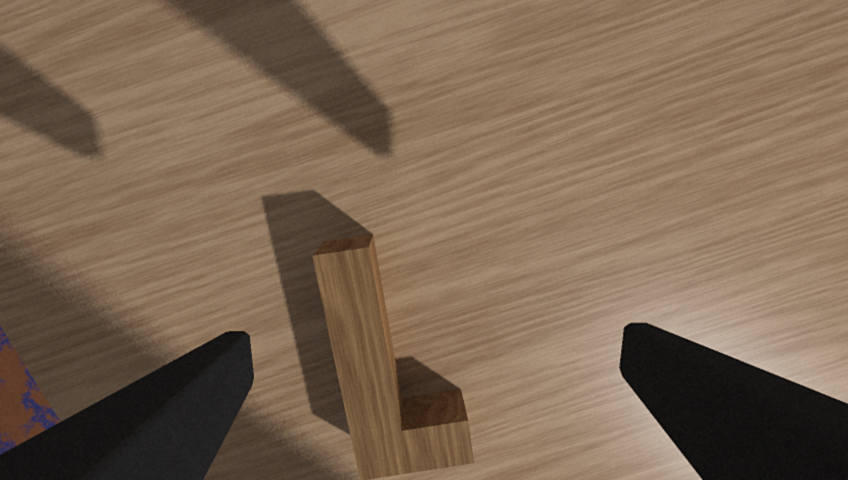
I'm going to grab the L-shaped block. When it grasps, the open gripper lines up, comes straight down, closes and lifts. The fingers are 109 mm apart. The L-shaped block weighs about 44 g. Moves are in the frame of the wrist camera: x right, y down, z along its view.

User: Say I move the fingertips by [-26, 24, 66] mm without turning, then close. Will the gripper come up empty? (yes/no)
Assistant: no

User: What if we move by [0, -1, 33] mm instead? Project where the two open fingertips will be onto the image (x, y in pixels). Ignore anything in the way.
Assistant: [288, 328] and [580, 322]

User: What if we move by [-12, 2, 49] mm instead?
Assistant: [271, 328] and [537, 322]

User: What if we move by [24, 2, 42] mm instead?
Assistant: [357, 330] and [631, 324]

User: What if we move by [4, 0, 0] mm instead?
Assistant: [266, 356] and [635, 347]

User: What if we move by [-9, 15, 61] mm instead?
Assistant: [289, 352] and [537, 346]

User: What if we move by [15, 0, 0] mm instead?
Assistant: [302, 356] and [669, 347]

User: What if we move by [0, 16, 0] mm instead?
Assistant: [252, 412] and [621, 401]

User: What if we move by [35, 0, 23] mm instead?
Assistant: [380, 338] and [689, 331]
